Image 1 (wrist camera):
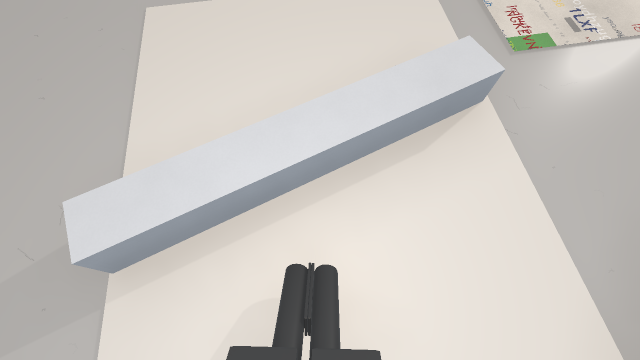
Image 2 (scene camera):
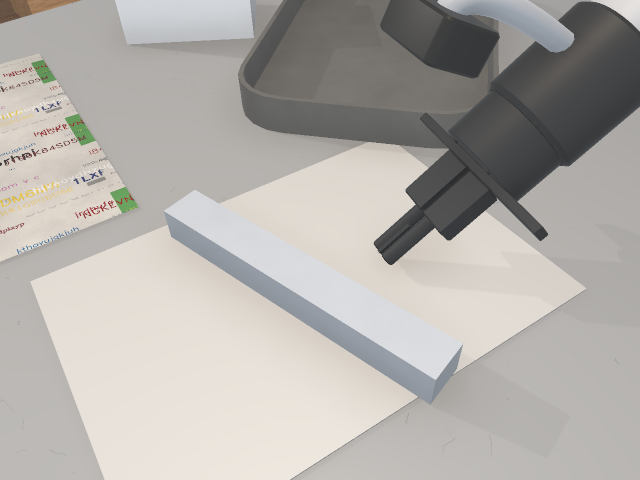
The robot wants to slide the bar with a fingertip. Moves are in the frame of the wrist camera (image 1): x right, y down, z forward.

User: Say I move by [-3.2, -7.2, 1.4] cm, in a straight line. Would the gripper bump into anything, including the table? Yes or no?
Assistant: Yes

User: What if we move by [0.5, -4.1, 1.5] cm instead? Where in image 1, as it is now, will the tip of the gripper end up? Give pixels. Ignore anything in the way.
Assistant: [323, 172]

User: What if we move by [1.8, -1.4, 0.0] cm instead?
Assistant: [354, 236]

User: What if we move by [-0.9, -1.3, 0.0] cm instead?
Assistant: [290, 239]

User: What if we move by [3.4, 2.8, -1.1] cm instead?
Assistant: [401, 353]
